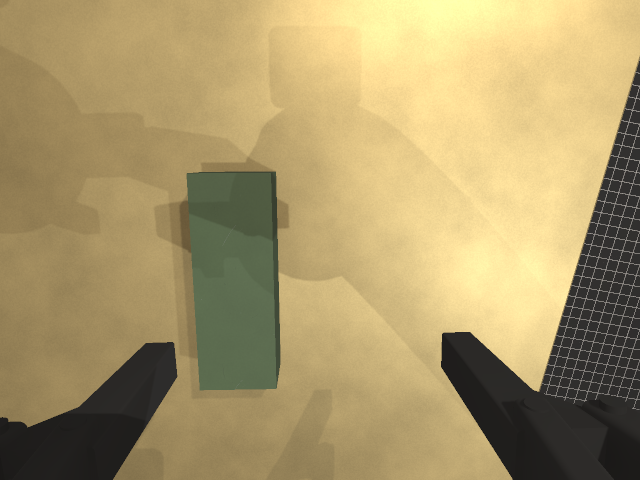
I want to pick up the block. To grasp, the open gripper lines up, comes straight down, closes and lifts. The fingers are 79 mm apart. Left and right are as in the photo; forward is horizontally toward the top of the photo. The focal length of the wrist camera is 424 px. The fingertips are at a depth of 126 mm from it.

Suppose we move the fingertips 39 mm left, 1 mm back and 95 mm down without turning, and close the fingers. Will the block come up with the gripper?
Yes

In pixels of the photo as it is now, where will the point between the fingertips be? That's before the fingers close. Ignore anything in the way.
(234, 275)
